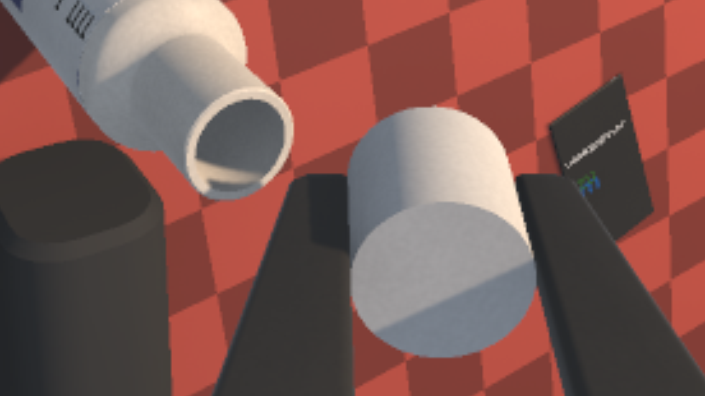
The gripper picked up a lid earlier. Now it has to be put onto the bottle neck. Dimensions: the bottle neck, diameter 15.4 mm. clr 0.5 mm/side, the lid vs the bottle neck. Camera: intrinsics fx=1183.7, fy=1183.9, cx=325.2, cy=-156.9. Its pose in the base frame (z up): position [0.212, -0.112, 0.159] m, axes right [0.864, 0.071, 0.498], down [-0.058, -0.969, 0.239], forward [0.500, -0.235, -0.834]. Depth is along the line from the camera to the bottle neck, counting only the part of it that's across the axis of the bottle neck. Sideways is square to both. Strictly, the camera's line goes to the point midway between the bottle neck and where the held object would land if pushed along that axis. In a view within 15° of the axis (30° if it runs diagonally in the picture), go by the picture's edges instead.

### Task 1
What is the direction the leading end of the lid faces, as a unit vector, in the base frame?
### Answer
[0.49, 0.08, -0.87]
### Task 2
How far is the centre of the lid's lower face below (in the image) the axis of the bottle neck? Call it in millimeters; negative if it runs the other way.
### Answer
-12.6
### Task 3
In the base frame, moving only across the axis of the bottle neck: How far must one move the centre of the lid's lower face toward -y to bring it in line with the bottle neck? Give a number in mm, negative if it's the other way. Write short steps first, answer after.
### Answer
Move toward the bottom of the picture ≈ 12.6 mm, along [-0.71, -0.70, 0.00]
Move away from the viewer ≈ -12.4 mm, along [0.70, -0.71, 0.00]
y: 12.6 × -0.7 + -12.4 × -0.71 = 0.0 mm
Final answer: 0.0
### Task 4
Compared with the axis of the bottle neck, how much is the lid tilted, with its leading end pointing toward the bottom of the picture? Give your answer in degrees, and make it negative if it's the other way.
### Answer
-24
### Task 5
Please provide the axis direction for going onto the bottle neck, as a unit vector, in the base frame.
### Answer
[0.00, 0.00, -1.00]
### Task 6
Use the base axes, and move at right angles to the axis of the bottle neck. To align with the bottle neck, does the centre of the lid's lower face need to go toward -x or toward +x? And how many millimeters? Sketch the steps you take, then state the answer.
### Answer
Move toward the bottom of the picture ≈ 12.6 mm, along [-0.71, -0.70, 0.00]
Move away from the viewer ≈ -12.4 mm, along [0.70, -0.71, 0.00]
x: 12.6 × -0.71 + -12.4 × 0.7 = -17.6 mm
Final answer: 17.6 mm -x
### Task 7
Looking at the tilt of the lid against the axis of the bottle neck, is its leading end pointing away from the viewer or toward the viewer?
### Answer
Away
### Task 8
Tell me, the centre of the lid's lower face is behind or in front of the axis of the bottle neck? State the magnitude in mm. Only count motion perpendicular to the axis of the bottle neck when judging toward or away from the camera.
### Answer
12.4 mm behind
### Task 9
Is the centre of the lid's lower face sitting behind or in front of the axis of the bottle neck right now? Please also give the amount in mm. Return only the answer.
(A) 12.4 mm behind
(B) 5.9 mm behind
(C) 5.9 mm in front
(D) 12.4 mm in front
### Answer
A
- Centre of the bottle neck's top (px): (240, 145)
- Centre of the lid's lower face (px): (428, 176)
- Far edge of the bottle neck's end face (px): (276, 176)
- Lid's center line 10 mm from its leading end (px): (435, 227)
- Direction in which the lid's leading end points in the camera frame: [0.00, -0.31, 0.95]
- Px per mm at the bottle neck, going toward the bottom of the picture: 8.2
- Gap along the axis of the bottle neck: 15.8 mm
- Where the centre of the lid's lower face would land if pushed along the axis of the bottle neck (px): (360, 120)
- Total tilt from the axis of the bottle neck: 30°
